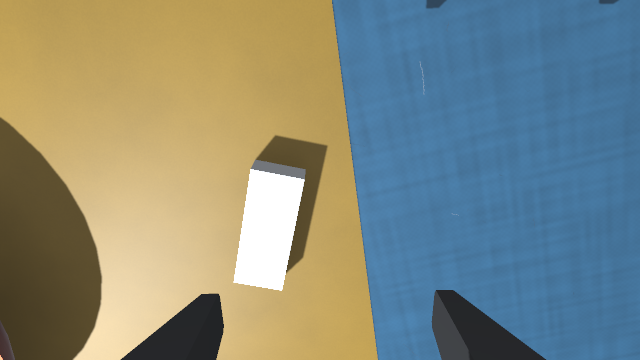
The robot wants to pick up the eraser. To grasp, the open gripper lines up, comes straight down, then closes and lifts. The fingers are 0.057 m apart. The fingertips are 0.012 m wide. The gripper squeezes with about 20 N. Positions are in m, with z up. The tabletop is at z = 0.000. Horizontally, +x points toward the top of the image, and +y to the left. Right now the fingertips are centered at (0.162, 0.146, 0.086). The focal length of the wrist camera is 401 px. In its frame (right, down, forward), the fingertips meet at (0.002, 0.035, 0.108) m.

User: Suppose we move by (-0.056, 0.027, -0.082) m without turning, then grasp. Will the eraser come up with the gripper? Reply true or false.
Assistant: false

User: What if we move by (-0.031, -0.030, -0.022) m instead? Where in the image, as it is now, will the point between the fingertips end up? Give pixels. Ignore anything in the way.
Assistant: (412, 341)

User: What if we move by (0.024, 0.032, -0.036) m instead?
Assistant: (231, 177)
